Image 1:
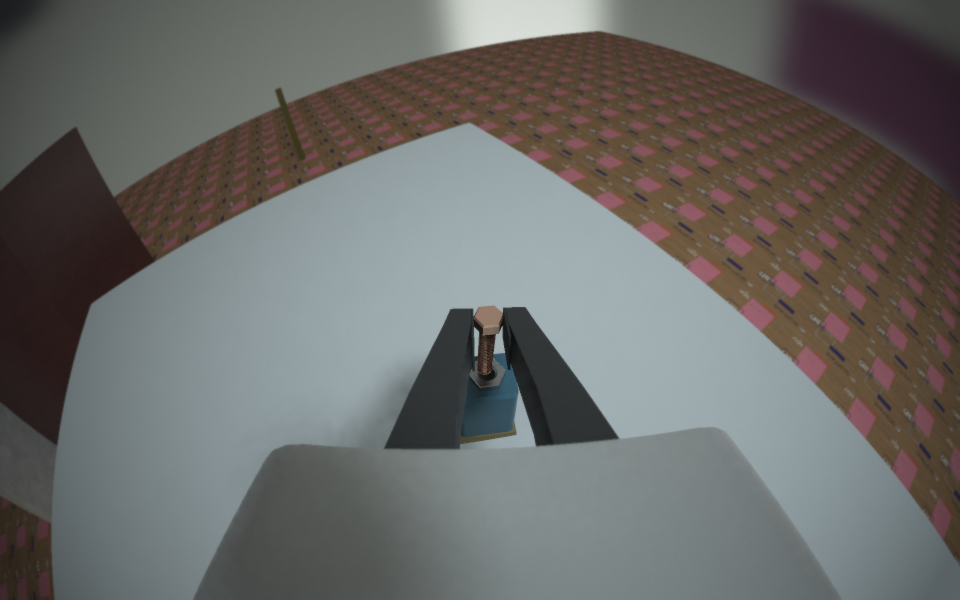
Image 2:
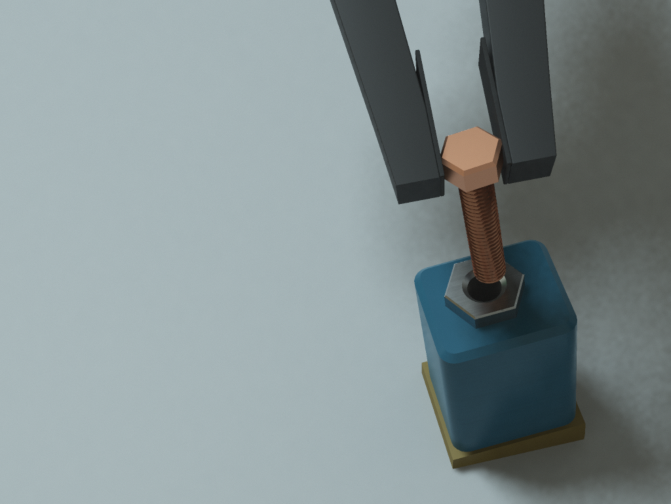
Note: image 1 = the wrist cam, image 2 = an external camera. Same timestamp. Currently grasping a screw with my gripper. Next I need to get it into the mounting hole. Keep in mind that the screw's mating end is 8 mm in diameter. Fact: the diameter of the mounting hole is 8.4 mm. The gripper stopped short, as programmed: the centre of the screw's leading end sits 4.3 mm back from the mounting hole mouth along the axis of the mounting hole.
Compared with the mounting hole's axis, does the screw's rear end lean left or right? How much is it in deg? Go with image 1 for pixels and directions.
Right, 3 degrees
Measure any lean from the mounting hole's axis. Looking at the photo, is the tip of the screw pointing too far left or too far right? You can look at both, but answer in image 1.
It's pointing too far left.
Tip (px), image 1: (484,368)
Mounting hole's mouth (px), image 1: (487,372)
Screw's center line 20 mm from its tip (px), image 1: (486,346)
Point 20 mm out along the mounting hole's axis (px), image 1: (487,350)
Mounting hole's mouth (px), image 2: (484,284)
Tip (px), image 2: (489,271)
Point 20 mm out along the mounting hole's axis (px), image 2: (479,233)
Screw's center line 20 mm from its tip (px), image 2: (481,218)
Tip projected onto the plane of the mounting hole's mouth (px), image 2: (490,281)
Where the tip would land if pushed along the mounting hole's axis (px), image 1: (484,373)
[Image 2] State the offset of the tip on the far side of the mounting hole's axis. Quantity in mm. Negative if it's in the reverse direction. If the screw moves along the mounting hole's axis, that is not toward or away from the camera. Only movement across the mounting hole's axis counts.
1
